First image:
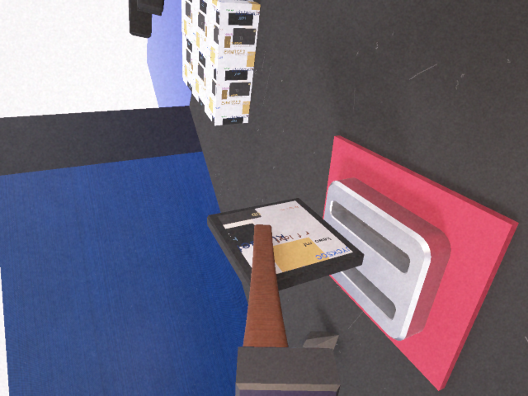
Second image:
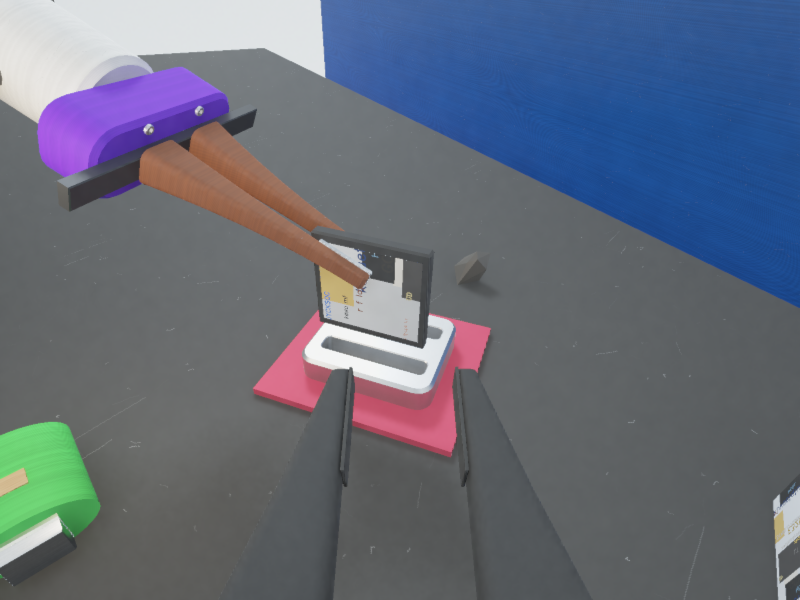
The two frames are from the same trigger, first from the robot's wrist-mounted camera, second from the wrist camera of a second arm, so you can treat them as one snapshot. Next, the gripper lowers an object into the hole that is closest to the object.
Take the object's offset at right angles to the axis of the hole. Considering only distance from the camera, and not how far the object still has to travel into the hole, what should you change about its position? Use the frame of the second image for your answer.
Move it farther from the camera
